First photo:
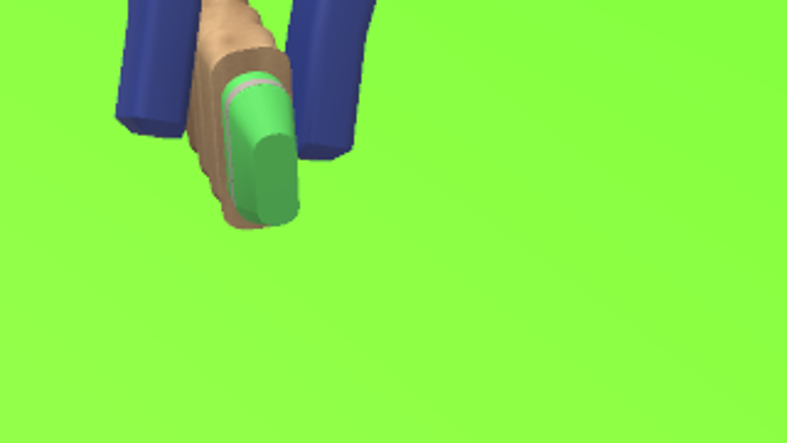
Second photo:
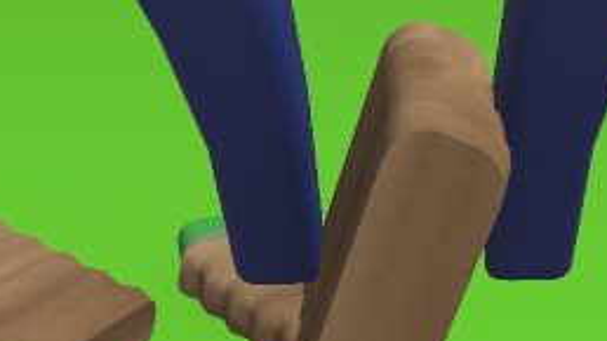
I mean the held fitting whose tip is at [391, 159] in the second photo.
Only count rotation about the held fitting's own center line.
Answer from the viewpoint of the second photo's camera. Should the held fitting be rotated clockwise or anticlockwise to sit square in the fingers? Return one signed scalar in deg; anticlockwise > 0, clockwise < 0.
21
